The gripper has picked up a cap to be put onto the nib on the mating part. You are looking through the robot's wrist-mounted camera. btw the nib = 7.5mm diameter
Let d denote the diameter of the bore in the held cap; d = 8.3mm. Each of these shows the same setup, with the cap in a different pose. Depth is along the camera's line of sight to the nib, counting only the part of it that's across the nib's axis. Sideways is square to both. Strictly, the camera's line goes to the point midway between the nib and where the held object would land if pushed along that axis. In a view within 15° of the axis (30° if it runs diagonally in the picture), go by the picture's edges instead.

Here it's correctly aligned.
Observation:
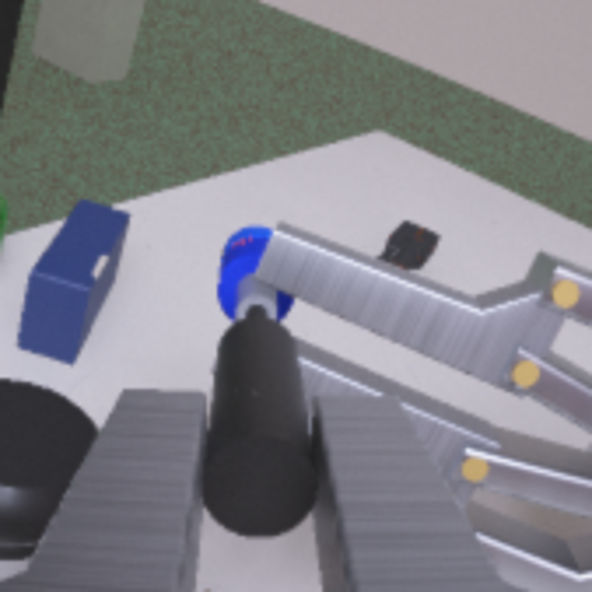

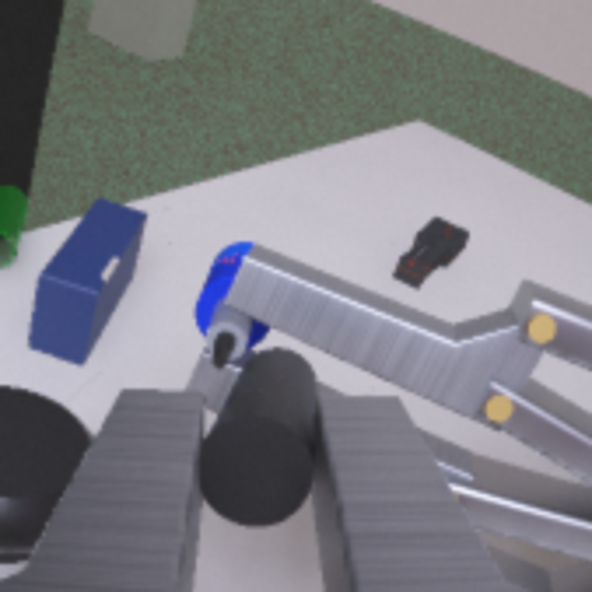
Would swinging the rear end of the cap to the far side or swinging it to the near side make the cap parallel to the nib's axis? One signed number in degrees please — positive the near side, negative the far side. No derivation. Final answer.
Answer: -9.8
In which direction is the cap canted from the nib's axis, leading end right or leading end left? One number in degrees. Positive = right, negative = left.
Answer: 2.7
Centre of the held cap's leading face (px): (277, 386)

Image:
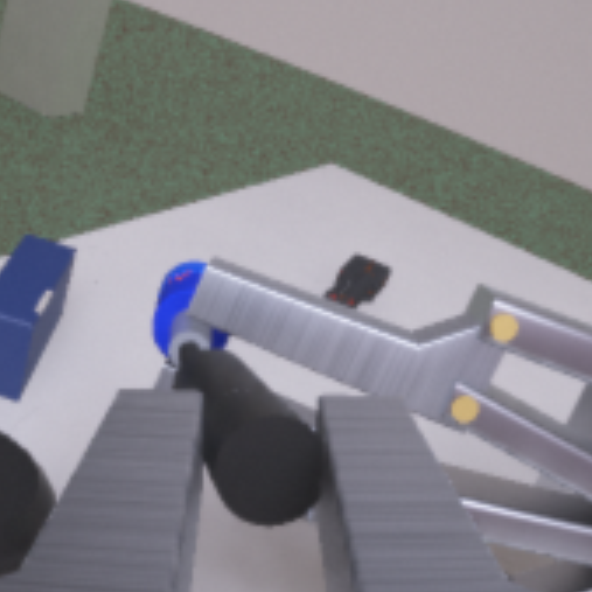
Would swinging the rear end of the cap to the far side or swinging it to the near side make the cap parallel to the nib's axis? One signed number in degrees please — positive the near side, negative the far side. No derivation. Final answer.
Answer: -6.9
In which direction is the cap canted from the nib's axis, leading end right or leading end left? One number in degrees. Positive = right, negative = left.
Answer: -7.5
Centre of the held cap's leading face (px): (212, 386)

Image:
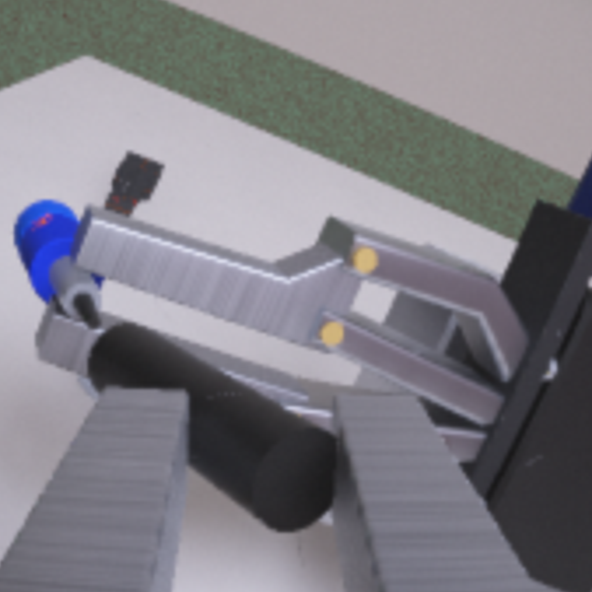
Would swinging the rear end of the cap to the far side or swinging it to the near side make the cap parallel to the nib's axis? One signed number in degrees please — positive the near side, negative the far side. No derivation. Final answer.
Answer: -0.3
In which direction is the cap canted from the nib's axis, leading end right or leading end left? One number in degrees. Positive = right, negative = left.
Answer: -12.3
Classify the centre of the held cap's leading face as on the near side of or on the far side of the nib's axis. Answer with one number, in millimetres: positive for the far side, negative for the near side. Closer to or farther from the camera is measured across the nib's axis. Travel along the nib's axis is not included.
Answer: -2.3
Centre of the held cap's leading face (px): (124, 361)

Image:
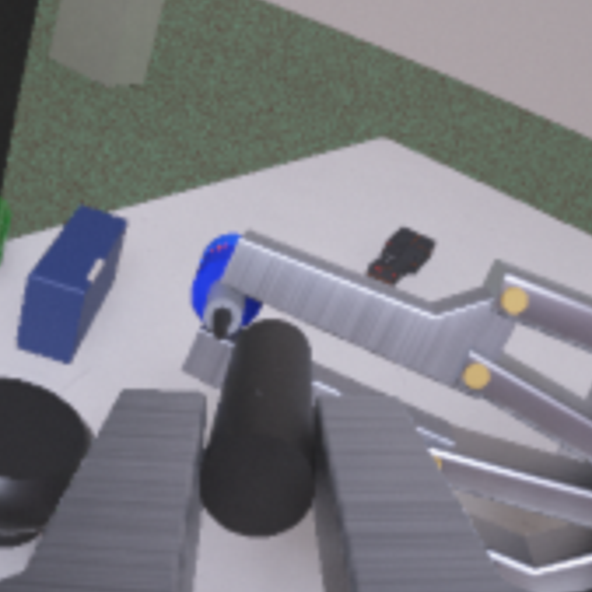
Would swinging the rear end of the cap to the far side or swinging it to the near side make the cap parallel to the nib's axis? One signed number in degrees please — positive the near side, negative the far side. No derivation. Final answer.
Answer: -0.1
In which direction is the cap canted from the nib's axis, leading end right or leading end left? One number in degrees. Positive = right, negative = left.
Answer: 2.0
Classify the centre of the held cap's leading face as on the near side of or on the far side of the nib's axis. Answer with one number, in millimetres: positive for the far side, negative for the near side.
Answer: -3.8
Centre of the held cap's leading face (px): (272, 356)

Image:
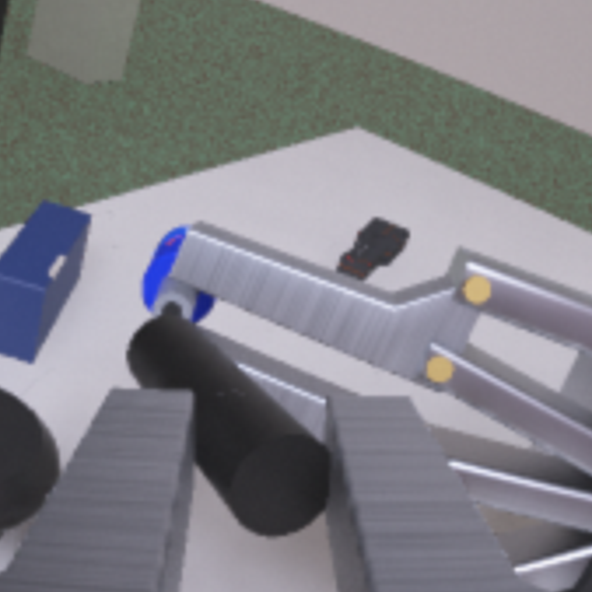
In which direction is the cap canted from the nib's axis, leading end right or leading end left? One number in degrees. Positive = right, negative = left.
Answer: -20.5
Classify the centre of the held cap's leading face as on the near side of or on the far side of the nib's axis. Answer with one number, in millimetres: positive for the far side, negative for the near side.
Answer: -1.9
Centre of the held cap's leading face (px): (165, 352)

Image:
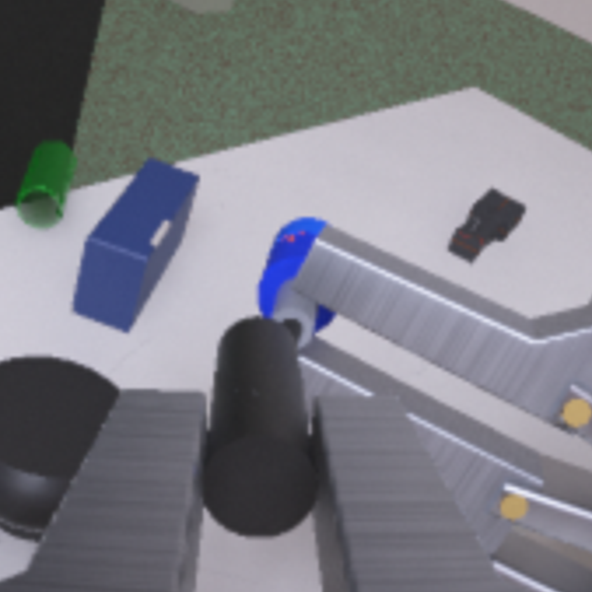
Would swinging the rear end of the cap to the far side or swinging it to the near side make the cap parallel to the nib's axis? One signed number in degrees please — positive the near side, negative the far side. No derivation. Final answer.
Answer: -5.7
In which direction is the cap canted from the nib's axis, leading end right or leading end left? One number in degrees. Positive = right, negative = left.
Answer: -5.7
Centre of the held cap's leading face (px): (257, 354)
